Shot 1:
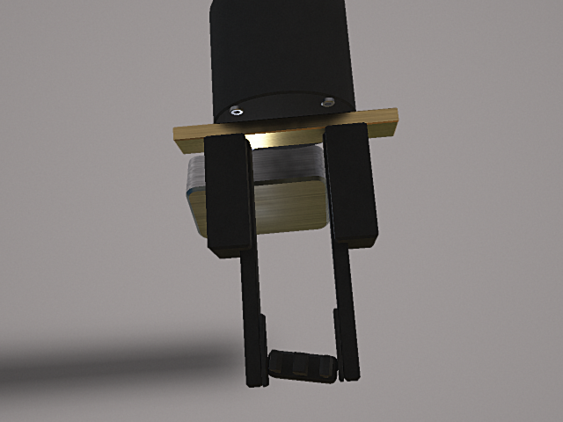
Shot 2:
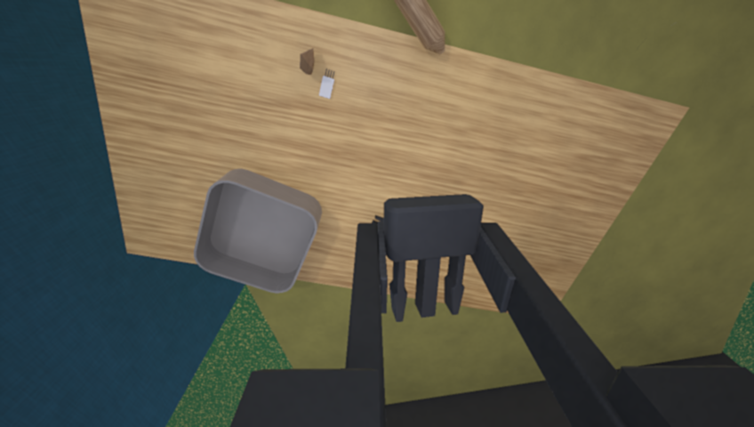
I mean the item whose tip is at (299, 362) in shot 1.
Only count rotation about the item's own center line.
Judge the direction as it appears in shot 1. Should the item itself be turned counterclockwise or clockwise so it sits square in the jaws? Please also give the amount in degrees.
9° counterclockwise

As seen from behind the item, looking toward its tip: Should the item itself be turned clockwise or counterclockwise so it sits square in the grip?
Clockwise

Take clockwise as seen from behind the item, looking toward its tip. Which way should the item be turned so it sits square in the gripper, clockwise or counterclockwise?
Clockwise
